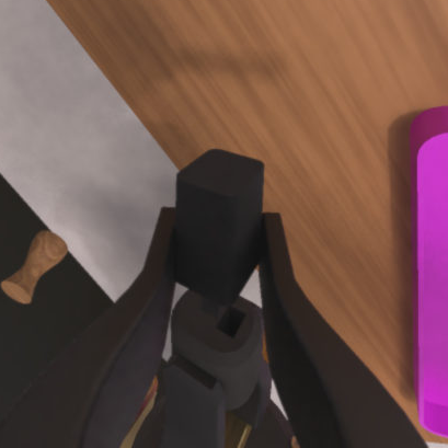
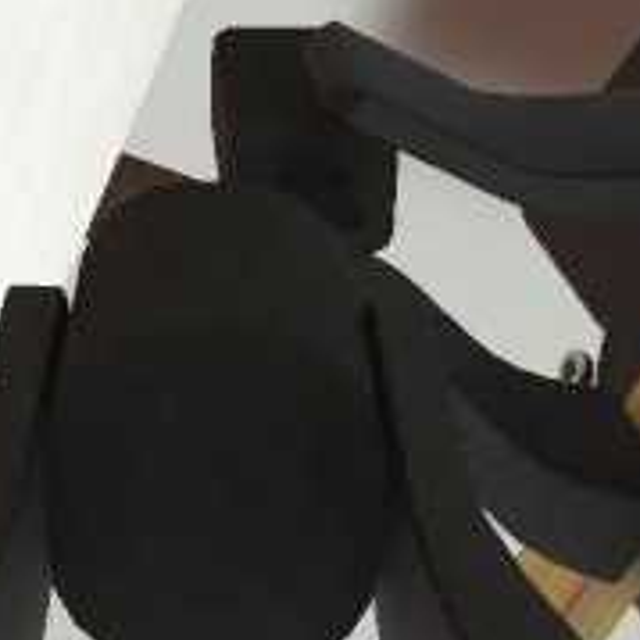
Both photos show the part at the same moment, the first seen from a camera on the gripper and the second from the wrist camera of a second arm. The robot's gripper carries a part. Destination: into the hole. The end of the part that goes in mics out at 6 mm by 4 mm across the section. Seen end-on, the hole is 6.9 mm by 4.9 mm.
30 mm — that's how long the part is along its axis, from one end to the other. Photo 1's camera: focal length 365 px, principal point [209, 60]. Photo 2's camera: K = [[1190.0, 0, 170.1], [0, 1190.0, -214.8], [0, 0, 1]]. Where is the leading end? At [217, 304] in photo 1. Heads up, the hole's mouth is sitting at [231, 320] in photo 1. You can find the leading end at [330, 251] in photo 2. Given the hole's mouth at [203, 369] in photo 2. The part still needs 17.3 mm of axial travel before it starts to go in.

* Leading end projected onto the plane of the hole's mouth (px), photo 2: [352, 398]
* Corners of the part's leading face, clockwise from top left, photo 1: [215, 289], [232, 298], [218, 320], [200, 311]
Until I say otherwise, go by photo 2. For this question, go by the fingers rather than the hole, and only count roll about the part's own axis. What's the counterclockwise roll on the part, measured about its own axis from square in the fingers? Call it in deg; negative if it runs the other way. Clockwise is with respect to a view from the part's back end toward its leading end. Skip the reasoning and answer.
-27.6
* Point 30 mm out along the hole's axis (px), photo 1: [233, 219]
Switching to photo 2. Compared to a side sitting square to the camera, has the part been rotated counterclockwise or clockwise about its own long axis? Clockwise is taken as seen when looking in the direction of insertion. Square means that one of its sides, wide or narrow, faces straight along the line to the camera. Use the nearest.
Counterclockwise
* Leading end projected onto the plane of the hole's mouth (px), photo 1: [216, 364]
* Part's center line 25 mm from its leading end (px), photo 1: [221, 193]
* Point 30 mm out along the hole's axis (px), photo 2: [209, 150]
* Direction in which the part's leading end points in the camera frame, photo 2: [0.05, 0.22, -0.97]
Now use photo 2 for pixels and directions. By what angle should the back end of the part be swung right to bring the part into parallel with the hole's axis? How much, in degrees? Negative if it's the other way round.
5.4
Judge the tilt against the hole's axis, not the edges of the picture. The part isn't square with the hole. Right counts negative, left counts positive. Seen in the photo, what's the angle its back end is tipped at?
5.4°
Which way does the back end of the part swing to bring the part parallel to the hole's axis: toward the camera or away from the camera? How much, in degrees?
Away, 2.1 degrees
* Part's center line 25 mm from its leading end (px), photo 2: [286, 103]
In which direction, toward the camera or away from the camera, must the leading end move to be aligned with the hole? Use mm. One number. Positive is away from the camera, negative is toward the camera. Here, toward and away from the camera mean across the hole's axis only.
-3
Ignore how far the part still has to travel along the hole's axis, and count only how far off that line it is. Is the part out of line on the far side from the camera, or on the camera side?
On the far side from the camera, 3 mm.
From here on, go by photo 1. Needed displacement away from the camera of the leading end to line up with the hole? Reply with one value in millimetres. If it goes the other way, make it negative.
10
